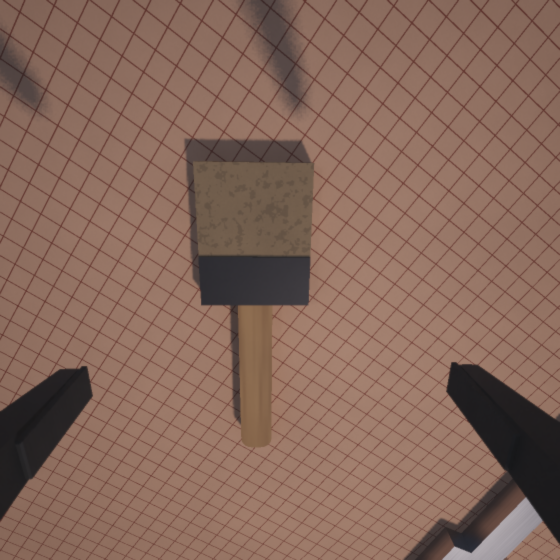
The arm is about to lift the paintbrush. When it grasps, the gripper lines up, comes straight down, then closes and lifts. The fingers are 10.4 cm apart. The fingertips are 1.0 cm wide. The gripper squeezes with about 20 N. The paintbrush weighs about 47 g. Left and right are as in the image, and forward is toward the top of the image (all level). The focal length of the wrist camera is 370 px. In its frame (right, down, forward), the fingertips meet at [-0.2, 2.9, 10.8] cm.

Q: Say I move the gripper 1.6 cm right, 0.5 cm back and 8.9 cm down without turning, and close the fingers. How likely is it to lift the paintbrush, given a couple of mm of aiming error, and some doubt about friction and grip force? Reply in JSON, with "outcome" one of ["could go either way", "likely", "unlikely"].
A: {"outcome": "could go either way"}
